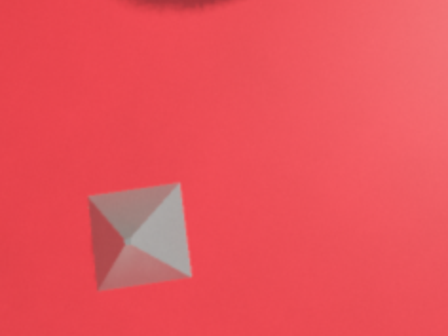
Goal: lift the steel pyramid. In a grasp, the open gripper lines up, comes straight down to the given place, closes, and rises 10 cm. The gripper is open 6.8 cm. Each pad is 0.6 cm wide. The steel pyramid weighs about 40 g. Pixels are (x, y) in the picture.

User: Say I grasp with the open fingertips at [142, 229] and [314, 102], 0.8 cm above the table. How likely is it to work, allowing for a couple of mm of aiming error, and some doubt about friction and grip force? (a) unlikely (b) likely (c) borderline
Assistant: a
